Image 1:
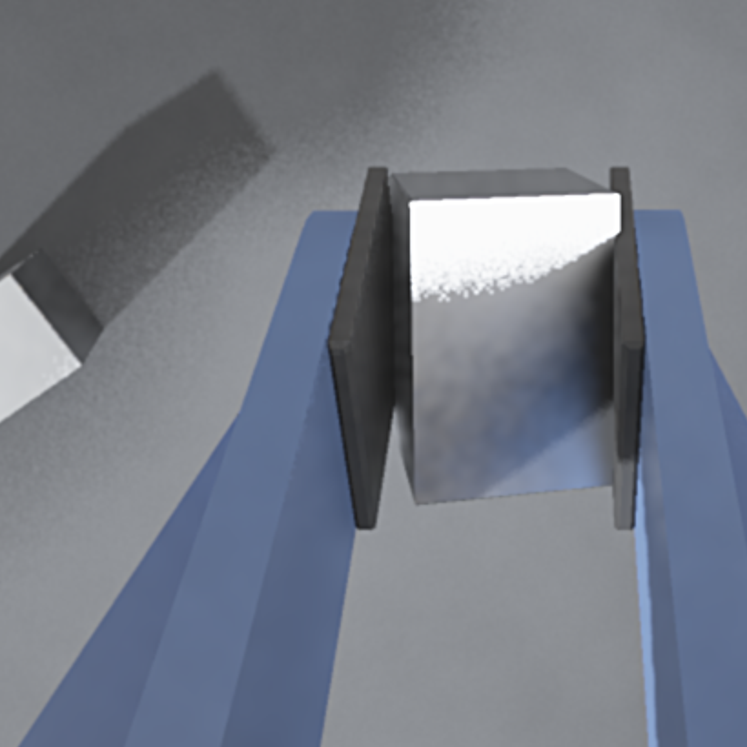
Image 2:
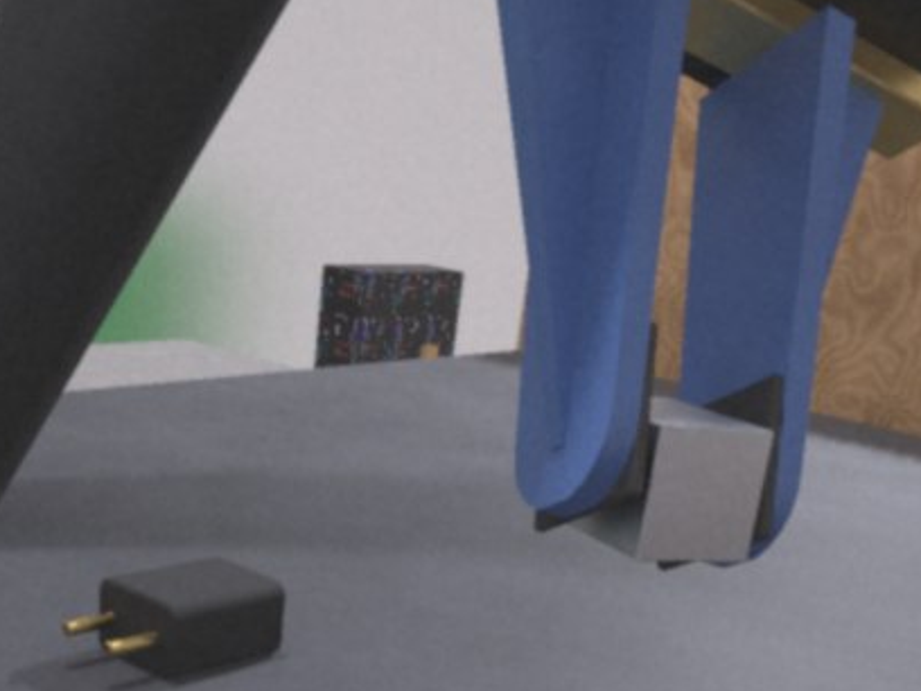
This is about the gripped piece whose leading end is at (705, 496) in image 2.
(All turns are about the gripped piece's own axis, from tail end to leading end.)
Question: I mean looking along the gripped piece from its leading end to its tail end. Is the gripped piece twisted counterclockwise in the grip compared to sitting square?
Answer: Yes
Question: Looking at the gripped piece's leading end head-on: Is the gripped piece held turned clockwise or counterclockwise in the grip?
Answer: Counterclockwise
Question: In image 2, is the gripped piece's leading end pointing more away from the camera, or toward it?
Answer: Toward
